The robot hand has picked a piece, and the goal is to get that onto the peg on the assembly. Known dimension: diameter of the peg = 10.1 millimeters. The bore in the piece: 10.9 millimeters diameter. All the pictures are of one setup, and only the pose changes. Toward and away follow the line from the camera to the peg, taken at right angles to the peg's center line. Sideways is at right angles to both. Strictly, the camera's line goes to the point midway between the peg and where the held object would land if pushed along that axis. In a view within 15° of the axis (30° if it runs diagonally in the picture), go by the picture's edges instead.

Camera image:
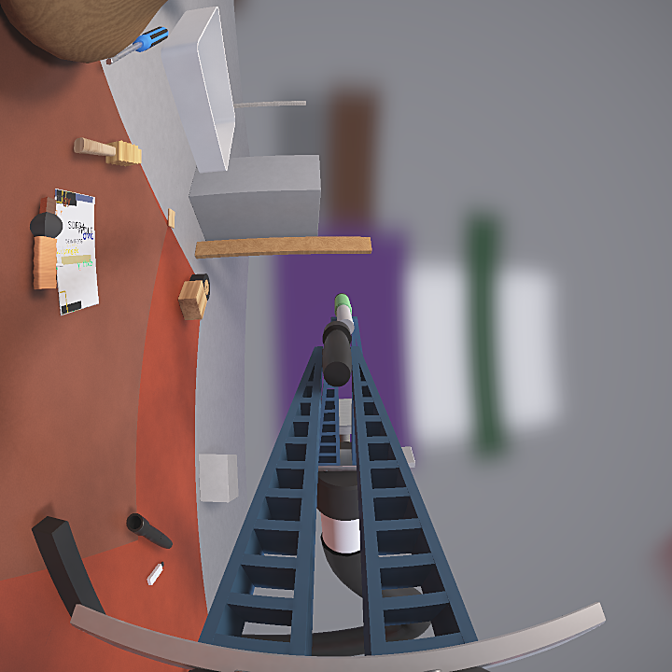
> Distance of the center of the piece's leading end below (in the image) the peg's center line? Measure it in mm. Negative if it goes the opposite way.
1
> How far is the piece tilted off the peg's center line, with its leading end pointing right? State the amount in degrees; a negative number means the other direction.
0
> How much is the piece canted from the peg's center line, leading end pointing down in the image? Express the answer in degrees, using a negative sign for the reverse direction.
0
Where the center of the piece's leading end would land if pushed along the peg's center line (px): (336, 329)
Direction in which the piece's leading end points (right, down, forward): [0.00, -0.22, 0.98]
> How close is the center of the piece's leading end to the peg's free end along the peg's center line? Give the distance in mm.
Hard to tell from nearly end-on: roughly 6 to 27 mm. A look from the side would help.

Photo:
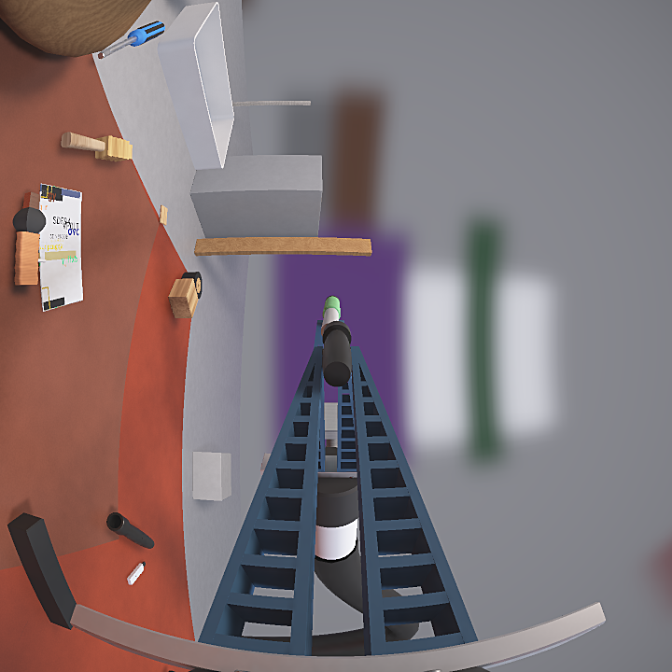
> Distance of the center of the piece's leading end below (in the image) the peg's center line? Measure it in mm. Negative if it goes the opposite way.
0
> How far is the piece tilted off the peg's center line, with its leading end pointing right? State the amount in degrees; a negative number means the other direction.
0
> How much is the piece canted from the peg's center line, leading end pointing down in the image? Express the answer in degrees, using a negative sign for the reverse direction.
0
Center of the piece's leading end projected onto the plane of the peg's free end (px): (336, 332)
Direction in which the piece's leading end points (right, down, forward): [0.00, -0.22, 0.98]
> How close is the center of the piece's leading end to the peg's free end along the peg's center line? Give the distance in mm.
Hard to tell from nearly end-on: roughly 0 to 19 mm. A look from the side would help.

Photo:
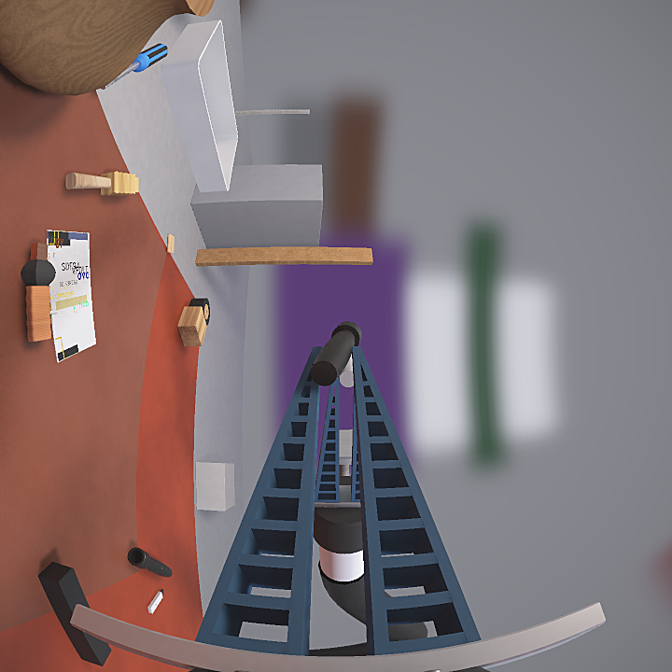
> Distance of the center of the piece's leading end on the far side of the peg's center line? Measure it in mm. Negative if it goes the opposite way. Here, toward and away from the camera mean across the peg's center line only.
-26
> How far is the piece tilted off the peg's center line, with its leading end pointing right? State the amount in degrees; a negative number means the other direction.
9
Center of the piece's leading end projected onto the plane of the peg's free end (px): (348, 333)
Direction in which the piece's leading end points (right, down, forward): [0.16, -0.21, 0.96]
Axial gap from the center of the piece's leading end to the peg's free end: 2 mm

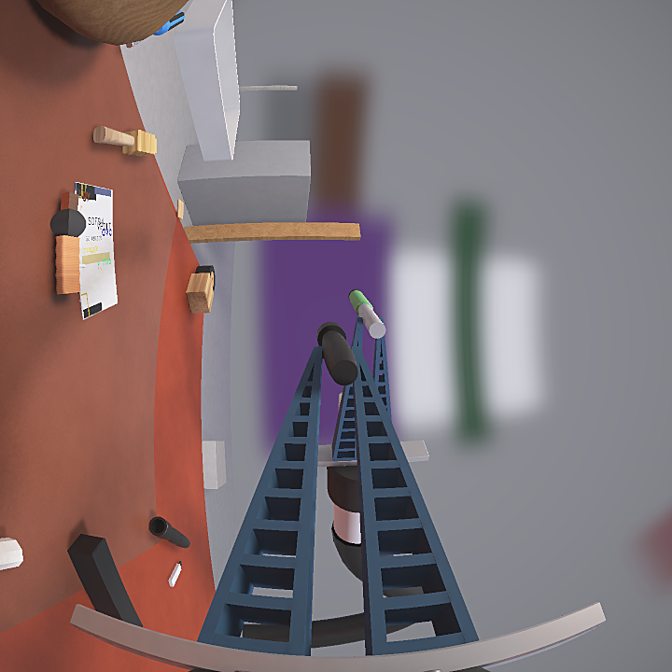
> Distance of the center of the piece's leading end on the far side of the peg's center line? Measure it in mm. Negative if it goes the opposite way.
-11
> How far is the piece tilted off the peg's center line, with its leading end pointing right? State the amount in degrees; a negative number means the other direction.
-4
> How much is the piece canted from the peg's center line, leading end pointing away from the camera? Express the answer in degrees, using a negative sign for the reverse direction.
2
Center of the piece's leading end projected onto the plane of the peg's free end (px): (329, 328)
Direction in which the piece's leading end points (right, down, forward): [-0.09, -0.20, 0.97]
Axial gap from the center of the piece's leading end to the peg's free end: 14 mm

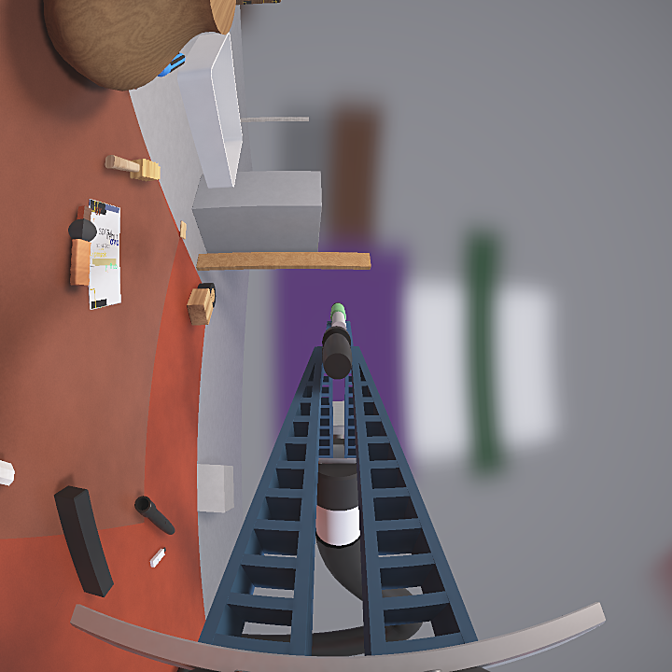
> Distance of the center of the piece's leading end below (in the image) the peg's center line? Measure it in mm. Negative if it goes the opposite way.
-1
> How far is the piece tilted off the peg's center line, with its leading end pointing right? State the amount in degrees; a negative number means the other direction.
0
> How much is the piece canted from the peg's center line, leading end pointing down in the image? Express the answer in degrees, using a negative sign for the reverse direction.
3
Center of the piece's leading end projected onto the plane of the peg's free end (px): (336, 327)
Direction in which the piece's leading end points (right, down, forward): [0.00, -0.13, 0.99]
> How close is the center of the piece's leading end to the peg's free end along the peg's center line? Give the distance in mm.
Hard to tell from nearly end-on: roughly 35 to 59 mm. A look from the side would help.

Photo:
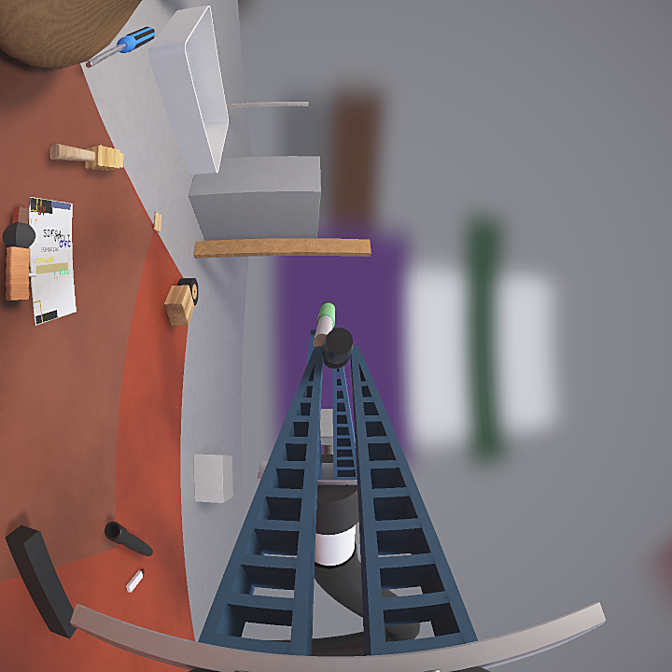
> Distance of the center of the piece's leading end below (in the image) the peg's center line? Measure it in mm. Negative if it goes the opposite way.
7
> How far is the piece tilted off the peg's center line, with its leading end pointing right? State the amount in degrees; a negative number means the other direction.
-2
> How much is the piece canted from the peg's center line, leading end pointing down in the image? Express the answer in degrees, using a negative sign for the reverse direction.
20
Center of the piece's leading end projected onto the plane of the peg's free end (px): (335, 354)
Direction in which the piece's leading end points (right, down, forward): [-0.03, 0.13, 0.99]
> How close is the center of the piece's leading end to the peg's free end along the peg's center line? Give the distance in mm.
Hard to tell from nearly end-on: roughly 0 to 17 mm. A look from the side would help.
